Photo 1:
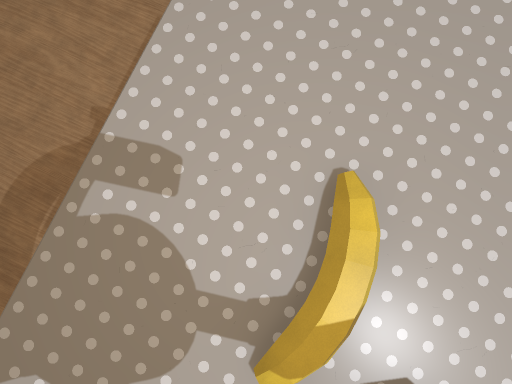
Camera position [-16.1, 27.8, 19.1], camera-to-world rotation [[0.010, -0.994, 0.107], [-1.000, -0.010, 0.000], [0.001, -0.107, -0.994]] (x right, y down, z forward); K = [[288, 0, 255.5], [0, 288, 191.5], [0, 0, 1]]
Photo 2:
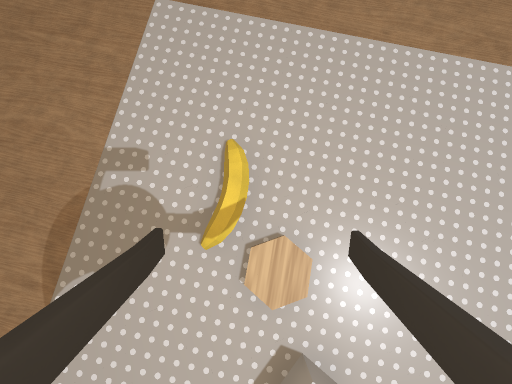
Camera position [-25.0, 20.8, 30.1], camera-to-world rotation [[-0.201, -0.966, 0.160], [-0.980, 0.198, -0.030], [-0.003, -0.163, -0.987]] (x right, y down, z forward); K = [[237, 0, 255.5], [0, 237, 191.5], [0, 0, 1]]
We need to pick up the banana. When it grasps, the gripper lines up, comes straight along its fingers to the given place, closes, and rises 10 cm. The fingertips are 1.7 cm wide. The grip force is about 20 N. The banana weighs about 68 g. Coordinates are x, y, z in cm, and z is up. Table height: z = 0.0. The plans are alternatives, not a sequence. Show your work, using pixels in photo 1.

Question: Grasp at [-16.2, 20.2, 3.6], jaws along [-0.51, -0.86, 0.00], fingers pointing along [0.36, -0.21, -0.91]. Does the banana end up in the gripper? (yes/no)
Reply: Open fingertips: [310, 173] and [489, 278]
Their height above the table: 3.6 cm
Way in: clear.
Between the pads: nothing. They close 0.7 cm short of it.
Answer: no

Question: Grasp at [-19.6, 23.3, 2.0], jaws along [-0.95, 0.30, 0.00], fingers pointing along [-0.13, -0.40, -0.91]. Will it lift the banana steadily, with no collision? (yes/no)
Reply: Open fingertips: [306, 378] and [360, 194]
Their height above the table: 2.0 cm
Way in: a finger hits the banana at [289, 375].
Answer: no

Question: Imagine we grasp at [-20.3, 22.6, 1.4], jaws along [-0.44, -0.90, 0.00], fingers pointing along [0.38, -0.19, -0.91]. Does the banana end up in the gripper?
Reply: Open fingertips: [260, 251] and [426, 336]
Their height above the table: 1.4 cm
Way in: clear.
The fingers overlap it by 2.0 cm from their tips.
Width at the pads: 3.1 cm
Once gripped, the pads press on it head-on.
Weight: about 68 g
Center of mass: [333, 286]
The pads can hold that.
Answer: Yes.

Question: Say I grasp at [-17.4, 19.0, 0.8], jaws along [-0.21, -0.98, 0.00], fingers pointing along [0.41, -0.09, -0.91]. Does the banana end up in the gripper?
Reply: Open fingertips: [312, 225] and [483, 264]
Their height above the table: 0.8 cm
Way in: clear.
The fingers overlap it by 2.5 cm from their tips.
Width at the pads: 3.4 cm
Once gripped, the pads press on it about 10° from head-on.
Weight: about 68 g
Center of mass: [333, 286]
The pads can hold that.
Answer: Yes.

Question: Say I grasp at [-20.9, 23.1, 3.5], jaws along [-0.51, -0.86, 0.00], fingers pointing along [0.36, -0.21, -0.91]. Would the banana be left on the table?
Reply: Open fingertips: [256, 261] and [438, 373]
Their height above the table: 3.5 cm
Way in: clear.
Between the pads: nothing. They close 0.4 cm short of it.
Answer: Yes.
